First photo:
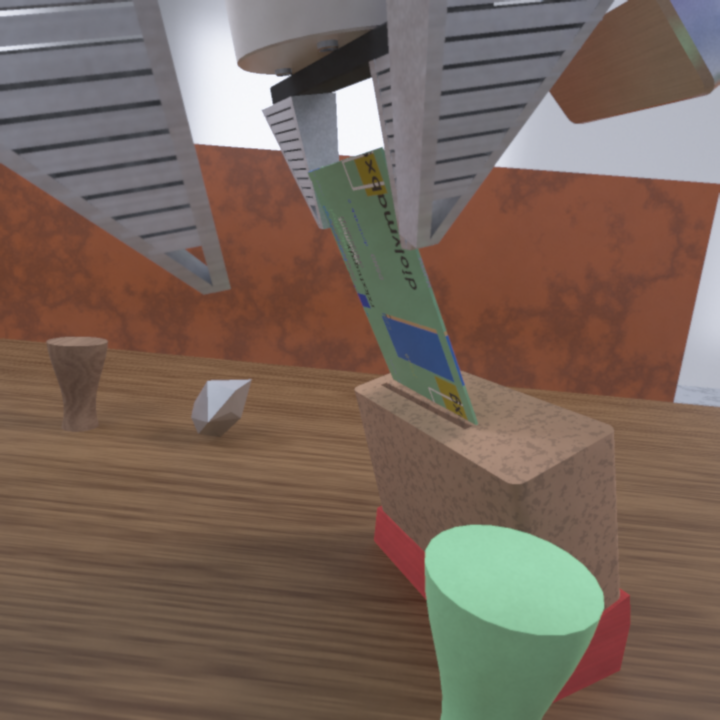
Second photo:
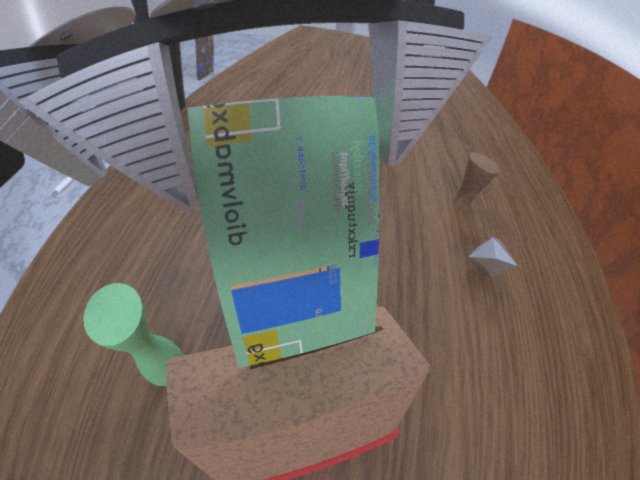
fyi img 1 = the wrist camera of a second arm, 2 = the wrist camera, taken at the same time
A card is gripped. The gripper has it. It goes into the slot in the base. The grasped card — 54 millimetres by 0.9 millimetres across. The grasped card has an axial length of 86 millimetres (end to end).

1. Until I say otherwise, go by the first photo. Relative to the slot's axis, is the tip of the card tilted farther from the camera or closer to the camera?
farther
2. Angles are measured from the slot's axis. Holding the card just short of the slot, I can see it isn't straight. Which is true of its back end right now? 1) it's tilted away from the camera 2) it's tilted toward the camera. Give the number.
2
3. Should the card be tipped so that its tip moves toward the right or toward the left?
Its tip should move toward the left.
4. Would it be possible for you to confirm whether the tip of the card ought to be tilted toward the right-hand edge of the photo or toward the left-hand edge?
It ought to be tilted toward the left-hand edge.
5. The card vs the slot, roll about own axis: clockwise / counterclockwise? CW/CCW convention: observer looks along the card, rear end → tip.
clockwise
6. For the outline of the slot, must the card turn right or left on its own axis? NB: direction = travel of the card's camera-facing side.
right
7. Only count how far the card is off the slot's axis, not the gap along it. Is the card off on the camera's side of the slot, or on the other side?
the camera's side
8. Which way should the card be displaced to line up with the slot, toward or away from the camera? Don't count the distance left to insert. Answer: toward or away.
away
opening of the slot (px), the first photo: (420, 402)
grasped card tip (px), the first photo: (430, 399)
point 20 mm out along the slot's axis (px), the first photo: (410, 352)
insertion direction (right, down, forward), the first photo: [0.21, 0.92, 0.33]
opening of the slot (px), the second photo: (320, 347)
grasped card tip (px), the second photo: (310, 350)
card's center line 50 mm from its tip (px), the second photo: (298, 222)
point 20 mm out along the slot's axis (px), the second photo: (321, 312)
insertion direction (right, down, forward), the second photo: [-0.02, 0.84, 0.53]
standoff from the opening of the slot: 2.2 mm
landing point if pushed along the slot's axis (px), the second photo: (310, 353)
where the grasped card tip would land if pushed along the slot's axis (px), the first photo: (431, 404)
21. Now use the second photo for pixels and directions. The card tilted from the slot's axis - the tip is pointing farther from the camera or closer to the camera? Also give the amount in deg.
closer, 10.2°
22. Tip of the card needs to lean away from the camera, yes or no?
Yes
